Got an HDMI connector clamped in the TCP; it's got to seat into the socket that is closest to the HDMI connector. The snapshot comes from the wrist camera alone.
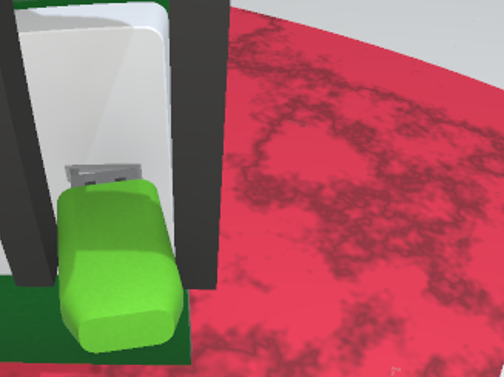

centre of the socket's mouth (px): (104, 176)
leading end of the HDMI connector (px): (104, 180)
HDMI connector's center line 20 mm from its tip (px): (112, 235)
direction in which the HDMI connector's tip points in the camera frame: [-0.22, -0.67, 0.71]
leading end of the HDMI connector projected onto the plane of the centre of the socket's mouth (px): (105, 174)
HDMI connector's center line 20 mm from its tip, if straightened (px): (91, 248)
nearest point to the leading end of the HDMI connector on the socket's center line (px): (102, 182)
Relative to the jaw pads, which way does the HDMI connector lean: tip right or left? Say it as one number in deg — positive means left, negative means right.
12
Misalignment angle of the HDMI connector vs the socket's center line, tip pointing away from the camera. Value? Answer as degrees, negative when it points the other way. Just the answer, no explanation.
11
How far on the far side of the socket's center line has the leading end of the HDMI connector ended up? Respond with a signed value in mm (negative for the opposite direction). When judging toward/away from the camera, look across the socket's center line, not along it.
-0.7
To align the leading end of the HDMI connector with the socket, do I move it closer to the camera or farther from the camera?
farther
